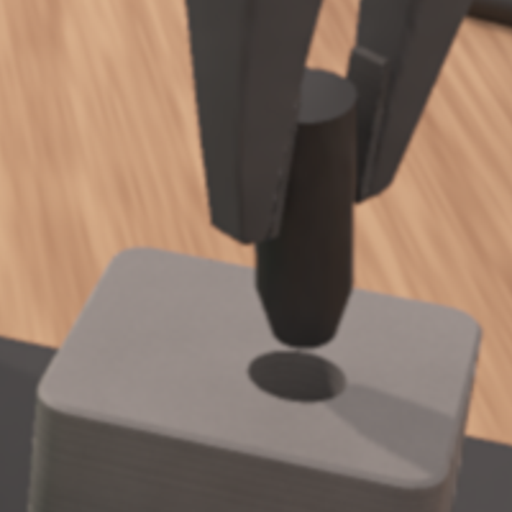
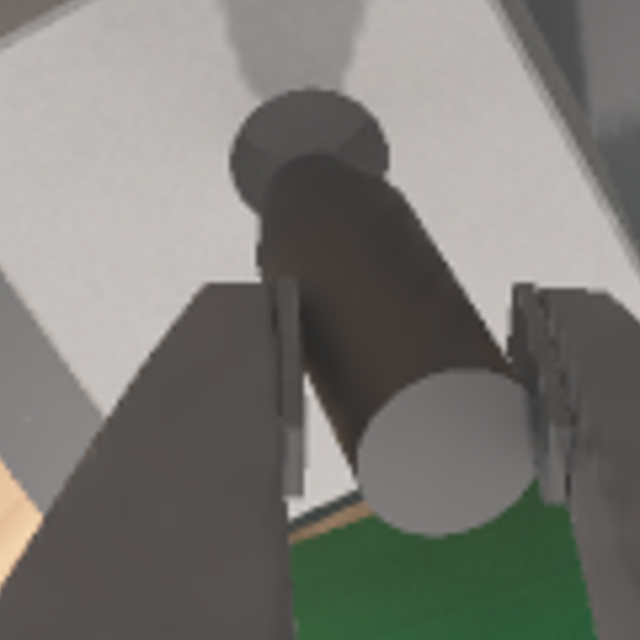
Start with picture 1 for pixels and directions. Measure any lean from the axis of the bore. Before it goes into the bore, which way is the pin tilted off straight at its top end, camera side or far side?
Camera side

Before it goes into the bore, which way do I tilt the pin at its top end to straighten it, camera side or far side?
Far side

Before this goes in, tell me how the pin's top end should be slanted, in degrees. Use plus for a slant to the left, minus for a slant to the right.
-6°

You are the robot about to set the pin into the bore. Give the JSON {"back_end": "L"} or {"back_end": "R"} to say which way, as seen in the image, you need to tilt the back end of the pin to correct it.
{"back_end": "R"}

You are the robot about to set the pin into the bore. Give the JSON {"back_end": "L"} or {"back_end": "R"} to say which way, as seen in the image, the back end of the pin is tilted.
{"back_end": "L"}
